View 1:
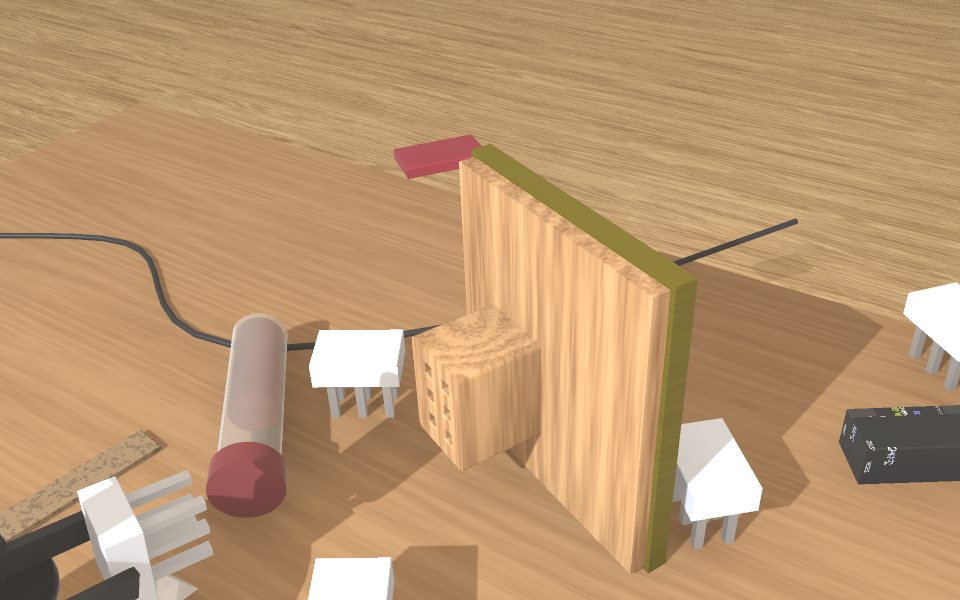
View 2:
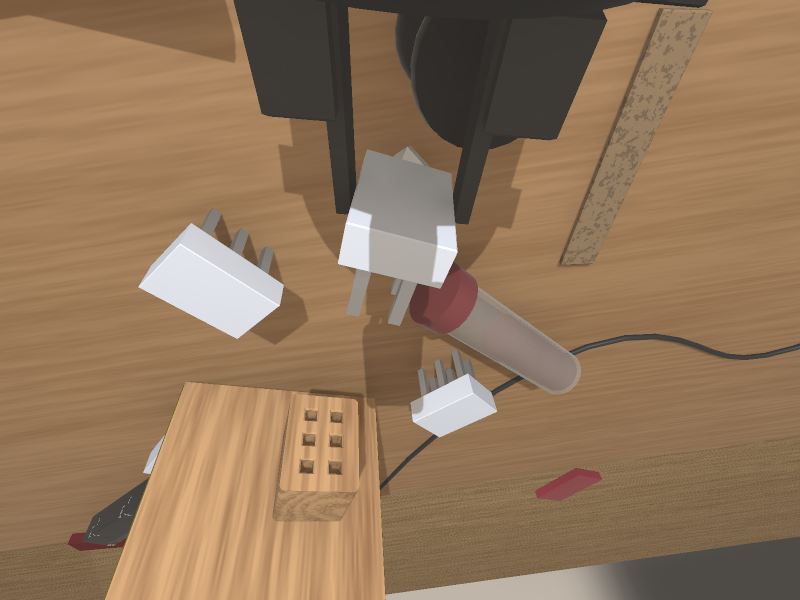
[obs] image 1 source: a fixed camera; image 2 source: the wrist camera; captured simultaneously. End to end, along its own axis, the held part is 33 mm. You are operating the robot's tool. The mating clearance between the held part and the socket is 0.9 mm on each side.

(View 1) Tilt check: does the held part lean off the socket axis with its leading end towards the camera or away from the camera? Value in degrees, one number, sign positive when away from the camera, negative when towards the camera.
4

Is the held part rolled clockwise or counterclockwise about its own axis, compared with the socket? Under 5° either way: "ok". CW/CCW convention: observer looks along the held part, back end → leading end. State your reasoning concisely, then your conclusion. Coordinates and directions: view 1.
Across its leading end, its midline runs from (191, 496) to (209, 529)
Matched to the socket, that would run from (191, 498) to (209, 527)
So it's rolled about 8° clockwise
=> clockwise

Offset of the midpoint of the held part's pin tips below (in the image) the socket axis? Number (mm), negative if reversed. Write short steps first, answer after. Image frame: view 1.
Leading end at (200, 512), socket at (437, 404)
Gap along the axis ≈ 90.3 mm
Pushed straight in, it lands at (435, 408)
Its miss has a component of 3.5 px down in the image
Scale that way ≈ 2.72 px/mm
Offset = 3.5 / 2.72 = 1.3 mm
=> 1.3
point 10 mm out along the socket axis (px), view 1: (413, 414)
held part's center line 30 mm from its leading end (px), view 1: (109, 551)
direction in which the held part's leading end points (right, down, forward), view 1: [0.82, -0.30, 0.48]
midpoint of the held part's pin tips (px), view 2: (378, 287)
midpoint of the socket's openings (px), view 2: (323, 439)
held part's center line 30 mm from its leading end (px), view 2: (403, 204)
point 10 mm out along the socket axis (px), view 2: (326, 428)
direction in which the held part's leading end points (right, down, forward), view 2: [-0.26, 0.68, 0.69]
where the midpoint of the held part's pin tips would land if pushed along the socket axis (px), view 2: (327, 432)
